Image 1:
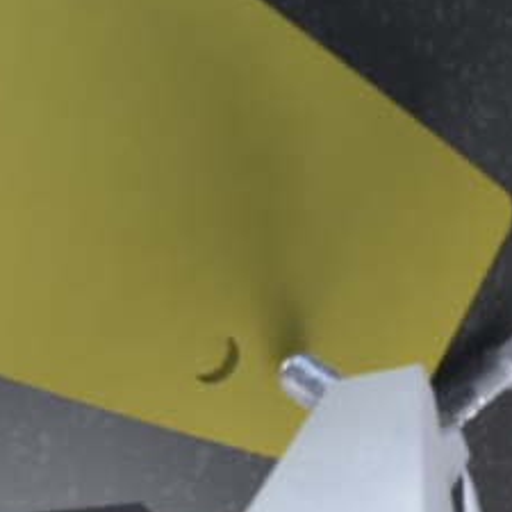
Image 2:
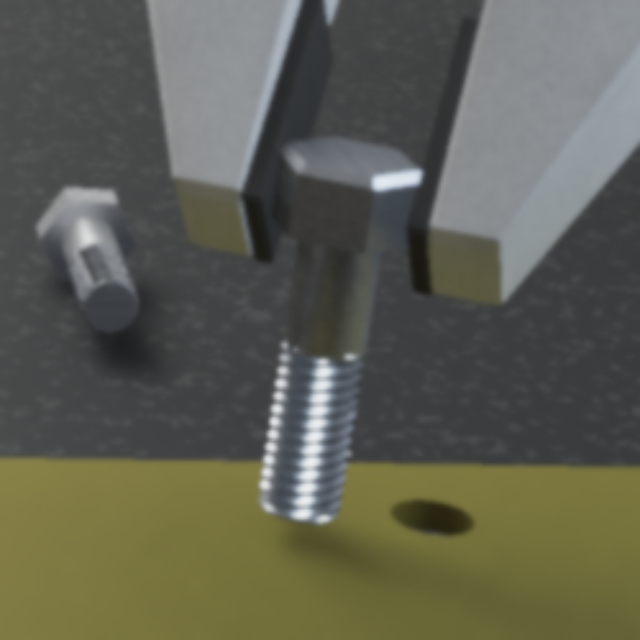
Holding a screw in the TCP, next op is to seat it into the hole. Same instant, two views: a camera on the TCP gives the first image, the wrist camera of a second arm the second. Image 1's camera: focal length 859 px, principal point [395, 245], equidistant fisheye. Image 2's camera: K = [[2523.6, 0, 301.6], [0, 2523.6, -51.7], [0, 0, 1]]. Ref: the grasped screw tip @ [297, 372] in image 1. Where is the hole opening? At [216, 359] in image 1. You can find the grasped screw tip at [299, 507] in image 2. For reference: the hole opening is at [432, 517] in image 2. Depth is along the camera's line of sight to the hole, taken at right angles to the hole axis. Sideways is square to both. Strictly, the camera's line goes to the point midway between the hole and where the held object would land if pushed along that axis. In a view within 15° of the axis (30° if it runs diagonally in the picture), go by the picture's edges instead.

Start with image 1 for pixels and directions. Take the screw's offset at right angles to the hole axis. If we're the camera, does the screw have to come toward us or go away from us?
toward us
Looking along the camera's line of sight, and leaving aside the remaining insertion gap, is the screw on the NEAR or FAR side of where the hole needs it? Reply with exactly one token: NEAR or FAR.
FAR
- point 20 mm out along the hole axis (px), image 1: [286, 416]
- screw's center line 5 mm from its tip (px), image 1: [314, 384]
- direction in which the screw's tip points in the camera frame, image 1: [-0.65, -0.29, 0.70]
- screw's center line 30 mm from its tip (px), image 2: [345, 207]
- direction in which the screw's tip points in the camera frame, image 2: [-0.14, 0.97, 0.19]
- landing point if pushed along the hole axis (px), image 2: [296, 530]
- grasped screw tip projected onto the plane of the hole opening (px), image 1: [289, 367]
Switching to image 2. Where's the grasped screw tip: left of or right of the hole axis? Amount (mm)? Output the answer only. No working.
left, 13 mm
